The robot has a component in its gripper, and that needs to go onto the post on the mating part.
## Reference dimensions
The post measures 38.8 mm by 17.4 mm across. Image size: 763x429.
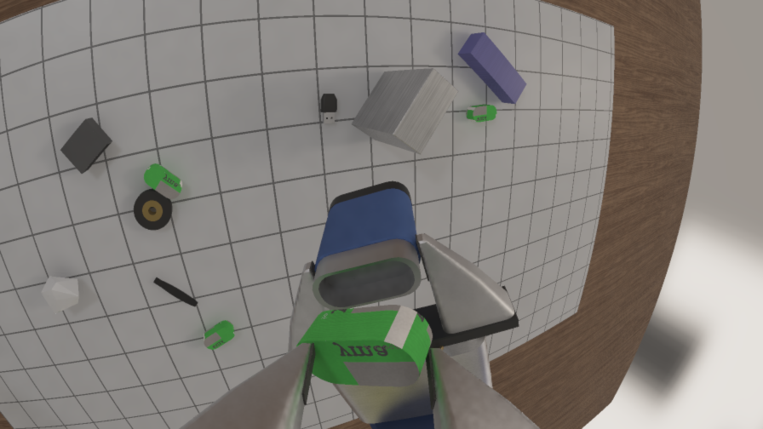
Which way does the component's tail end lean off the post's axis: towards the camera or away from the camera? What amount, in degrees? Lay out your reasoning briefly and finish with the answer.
Leading end at (370,330)
10 mm back along its center line: (358,353)
If it were straight, that would be at (370,354)
The difference has a component of 0.8 px away from the camera
At about 2.08 px/mm, that's 0.8 / 2.08 = 0.4 mm
Its tail end leans asin(0.4 / 10) = 2° that way, so its leading end points towards the camera
Final answer: away, 2°
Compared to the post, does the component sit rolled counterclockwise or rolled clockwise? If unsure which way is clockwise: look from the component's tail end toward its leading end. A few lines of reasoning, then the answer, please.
Across its leading end, its midline runs from (321,332) to (430,326)
Matched to the post, that would run from (318,327) to (432,333)
So it's rolled about 8° counterclockwise
Final answer: counterclockwise
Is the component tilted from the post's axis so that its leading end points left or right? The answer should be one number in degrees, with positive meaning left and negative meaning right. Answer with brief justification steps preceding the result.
Leading end at (370,330)
10 mm back along its center line: (358,353)
If it were straight, that would be at (370,354)
The difference has a component of 11.4 px left
At about 3.32 px/mm, that's 11.4 / 3.32 = 3.4 mm
Its tail end leans asin(3.4 / 10) = 20° that way, so its leading end points right
Final answer: -20
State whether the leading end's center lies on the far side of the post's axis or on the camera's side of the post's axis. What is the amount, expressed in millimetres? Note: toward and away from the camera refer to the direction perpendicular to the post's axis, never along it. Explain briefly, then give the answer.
Leading end at (370,330), post at (365,285)
Gap along the axis ≈ 16.2 mm
Pushed straight on, it lands at (371,297)
Its miss has a component of 12.2 px away from the camera
Scale that way ≈ 2.16 px/mm
Offset = 12.2 / 2.16 = 5.6 mm
Final answer: far side, 5.6 mm
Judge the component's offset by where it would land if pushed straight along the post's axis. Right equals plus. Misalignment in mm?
2.2 mm
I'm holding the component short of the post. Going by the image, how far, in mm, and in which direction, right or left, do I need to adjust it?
2.2 mm, left
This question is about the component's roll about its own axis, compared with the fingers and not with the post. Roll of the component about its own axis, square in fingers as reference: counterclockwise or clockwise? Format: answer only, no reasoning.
counterclockwise
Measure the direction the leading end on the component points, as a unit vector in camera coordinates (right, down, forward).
[0.35, -0.47, 0.81]
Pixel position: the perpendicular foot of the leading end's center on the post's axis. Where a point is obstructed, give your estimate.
(364,318)
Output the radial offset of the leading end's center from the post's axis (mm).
6.1 mm
